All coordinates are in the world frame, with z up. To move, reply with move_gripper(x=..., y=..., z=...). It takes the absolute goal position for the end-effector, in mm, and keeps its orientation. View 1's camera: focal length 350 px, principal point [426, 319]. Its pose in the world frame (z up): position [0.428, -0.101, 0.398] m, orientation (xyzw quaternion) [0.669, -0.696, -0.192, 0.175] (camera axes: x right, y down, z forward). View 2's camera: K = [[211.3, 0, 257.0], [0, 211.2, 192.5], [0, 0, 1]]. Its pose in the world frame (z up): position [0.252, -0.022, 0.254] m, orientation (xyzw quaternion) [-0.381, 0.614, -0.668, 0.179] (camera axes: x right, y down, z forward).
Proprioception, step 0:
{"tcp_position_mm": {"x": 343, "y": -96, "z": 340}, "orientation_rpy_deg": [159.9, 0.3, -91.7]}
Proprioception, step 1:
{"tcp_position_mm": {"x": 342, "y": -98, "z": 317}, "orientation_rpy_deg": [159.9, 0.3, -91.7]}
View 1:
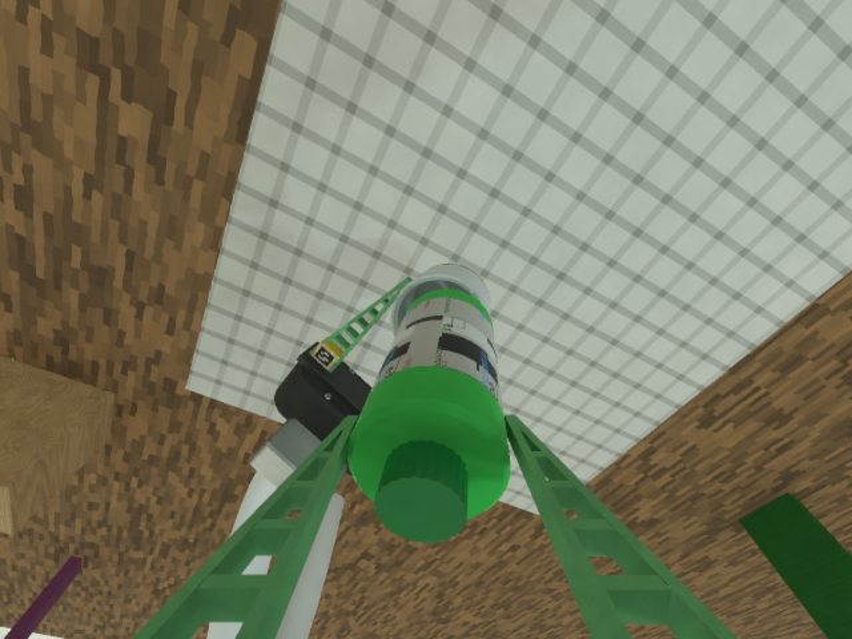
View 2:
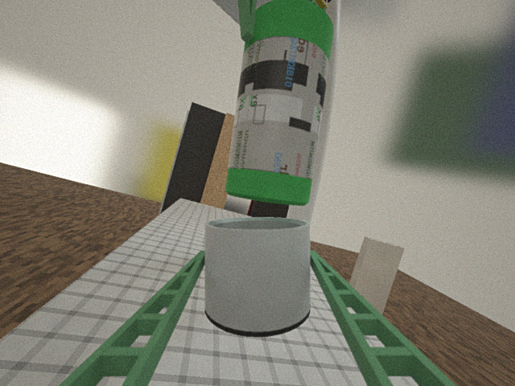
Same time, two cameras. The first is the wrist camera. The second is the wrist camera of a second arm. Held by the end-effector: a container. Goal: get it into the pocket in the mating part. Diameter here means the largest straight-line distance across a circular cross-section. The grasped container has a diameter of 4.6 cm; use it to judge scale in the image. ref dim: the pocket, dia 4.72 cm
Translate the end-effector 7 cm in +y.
move_gripper(x=342, y=-28, z=317)
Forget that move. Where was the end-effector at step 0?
{"x": 343, "y": -96, "z": 340}
